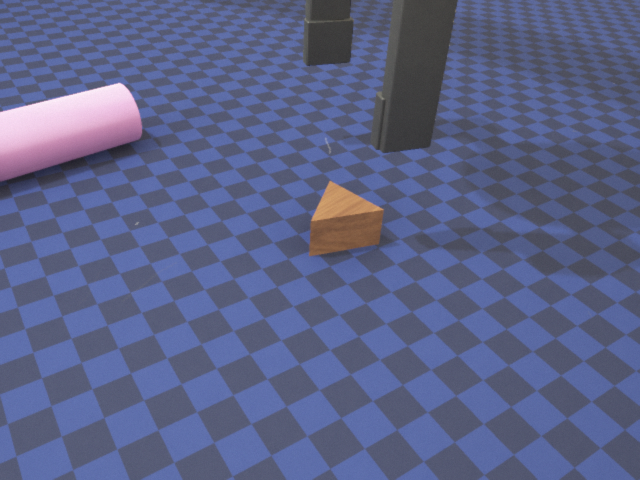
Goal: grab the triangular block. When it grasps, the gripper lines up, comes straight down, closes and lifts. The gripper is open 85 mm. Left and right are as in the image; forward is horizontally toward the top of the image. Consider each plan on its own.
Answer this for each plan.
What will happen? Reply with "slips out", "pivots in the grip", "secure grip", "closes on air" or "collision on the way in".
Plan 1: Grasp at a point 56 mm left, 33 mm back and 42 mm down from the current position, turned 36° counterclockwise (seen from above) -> collision on the way in
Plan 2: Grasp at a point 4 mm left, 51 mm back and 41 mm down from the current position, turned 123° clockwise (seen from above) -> secure grip
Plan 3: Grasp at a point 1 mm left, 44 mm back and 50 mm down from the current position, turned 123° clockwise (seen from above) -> collision on the way in
